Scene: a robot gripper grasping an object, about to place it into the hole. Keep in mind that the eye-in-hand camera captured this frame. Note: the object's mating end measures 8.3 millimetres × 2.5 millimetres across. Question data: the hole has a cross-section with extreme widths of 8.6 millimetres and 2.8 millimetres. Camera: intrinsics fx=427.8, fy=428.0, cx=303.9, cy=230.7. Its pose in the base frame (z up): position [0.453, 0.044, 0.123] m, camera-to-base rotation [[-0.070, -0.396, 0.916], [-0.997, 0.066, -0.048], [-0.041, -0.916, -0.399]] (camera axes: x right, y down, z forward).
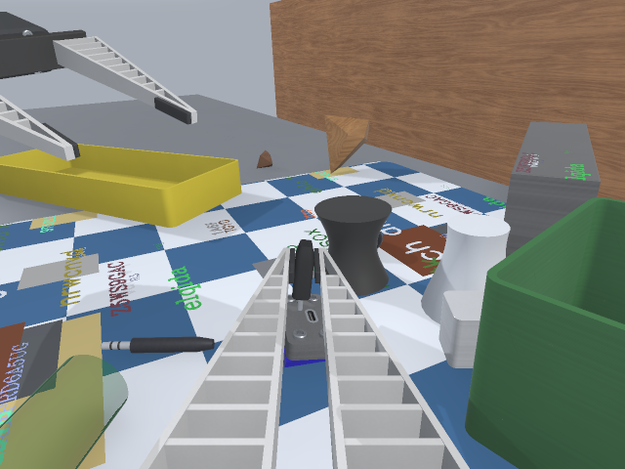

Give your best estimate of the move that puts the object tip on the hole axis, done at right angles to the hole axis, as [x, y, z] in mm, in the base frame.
[-6.8, -4.9, -0.5]
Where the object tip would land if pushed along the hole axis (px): (299, 307)
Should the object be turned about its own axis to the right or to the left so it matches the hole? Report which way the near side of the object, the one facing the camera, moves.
Right
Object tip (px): (299, 306)
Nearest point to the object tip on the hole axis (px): (311, 315)
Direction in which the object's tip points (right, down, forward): [-0.09, 0.94, 0.33]
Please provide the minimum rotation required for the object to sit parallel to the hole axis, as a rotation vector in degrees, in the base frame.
[-1, -3, 0]
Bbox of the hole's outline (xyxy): [307, 310, 315, 321]
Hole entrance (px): (311, 315)
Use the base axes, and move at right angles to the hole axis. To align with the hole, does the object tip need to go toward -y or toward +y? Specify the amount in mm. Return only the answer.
4.9 mm -y
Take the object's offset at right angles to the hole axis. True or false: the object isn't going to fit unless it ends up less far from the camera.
True
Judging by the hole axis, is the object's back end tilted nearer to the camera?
No
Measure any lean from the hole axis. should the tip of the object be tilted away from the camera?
yes
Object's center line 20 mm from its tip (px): (303, 267)
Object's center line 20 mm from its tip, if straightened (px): (303, 268)
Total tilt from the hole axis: 3°
